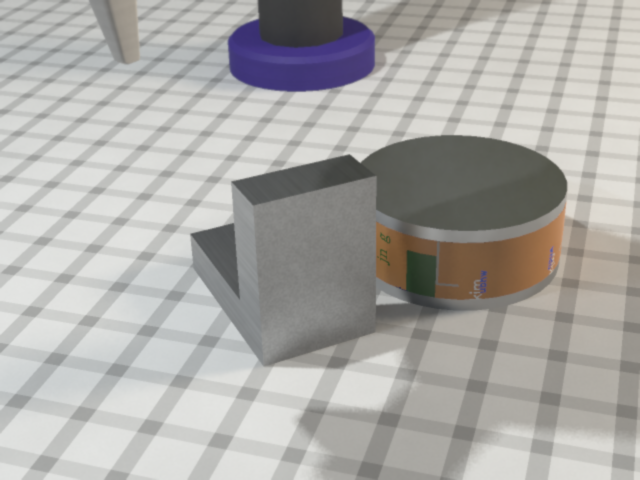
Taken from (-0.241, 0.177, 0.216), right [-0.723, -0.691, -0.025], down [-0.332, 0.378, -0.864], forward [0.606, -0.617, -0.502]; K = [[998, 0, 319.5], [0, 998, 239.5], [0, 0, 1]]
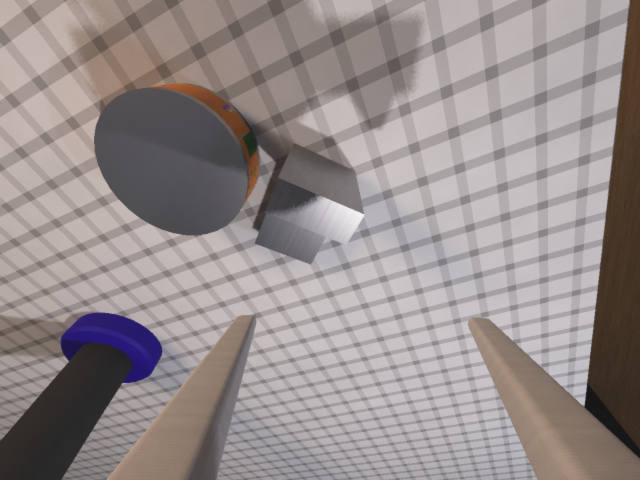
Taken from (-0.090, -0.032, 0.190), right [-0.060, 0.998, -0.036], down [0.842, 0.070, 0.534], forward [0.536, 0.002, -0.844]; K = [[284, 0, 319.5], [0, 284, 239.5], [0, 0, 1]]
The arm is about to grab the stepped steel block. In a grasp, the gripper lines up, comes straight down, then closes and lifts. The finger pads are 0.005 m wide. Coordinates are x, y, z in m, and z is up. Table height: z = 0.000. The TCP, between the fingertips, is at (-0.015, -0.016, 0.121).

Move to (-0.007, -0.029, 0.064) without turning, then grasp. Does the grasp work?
No
